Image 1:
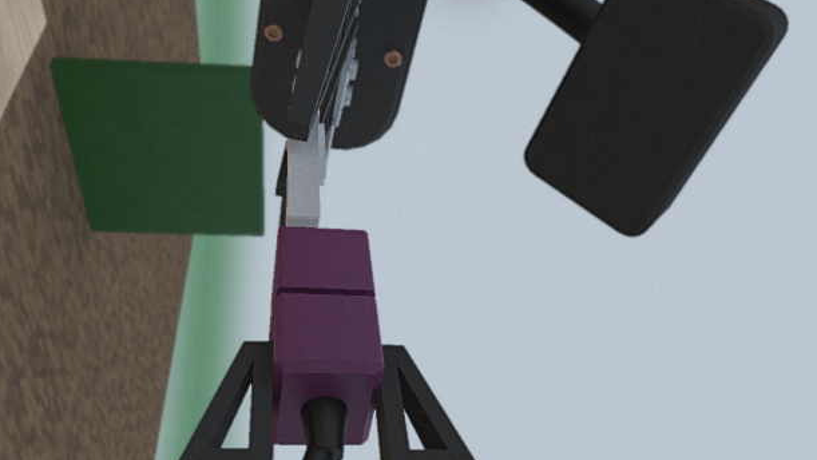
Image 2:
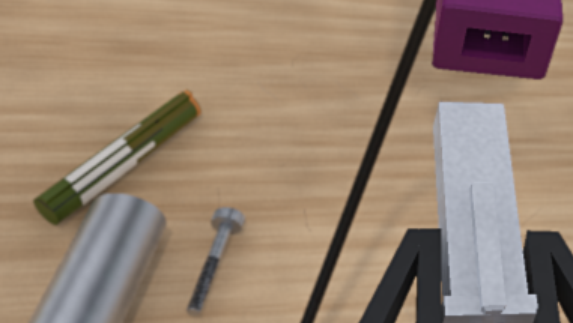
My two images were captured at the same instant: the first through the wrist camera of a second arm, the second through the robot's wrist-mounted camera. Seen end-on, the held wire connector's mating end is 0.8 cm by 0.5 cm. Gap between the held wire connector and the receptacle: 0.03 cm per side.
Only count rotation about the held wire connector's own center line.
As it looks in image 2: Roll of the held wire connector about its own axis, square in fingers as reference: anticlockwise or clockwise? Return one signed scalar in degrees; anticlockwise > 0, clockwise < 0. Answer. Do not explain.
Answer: -4
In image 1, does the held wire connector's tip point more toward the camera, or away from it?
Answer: Toward
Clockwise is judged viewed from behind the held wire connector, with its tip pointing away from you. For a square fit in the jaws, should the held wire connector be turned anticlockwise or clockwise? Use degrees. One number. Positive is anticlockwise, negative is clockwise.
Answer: 4
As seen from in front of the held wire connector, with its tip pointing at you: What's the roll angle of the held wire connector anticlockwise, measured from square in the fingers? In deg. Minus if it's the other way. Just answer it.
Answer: 4
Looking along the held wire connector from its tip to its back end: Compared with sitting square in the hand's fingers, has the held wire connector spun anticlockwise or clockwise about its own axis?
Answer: Anticlockwise
